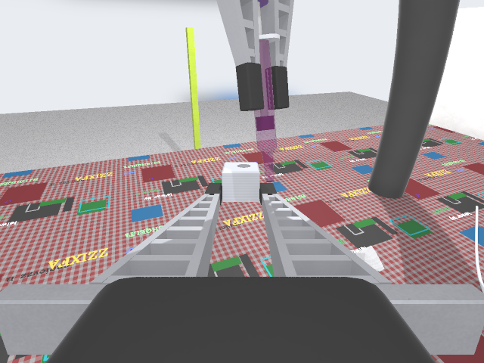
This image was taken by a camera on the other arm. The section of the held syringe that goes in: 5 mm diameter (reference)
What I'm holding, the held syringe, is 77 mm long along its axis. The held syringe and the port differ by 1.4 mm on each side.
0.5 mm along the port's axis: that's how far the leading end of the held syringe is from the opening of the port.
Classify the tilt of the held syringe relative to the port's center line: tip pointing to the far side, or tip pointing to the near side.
near side

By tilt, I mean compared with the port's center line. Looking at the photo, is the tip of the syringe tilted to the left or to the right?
To the right.

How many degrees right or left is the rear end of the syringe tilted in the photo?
6° left.

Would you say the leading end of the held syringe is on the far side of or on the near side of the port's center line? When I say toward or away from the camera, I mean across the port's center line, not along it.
near side

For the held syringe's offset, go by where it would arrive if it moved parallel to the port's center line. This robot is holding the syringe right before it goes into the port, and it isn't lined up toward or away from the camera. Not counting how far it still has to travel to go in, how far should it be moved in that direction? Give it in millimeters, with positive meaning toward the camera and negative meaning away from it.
-28.0 mm

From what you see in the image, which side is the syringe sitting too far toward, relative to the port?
The right

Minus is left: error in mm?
13.8 mm
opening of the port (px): [243, 165]
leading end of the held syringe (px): [269, 181]
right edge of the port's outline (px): [250, 165]
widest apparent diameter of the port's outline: 13 px
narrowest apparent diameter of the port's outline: 4 px
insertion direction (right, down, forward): [0.00, 0.95, 0.33]
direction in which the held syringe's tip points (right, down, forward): [0.10, 0.97, 0.21]
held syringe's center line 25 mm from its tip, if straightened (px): [272, 127]
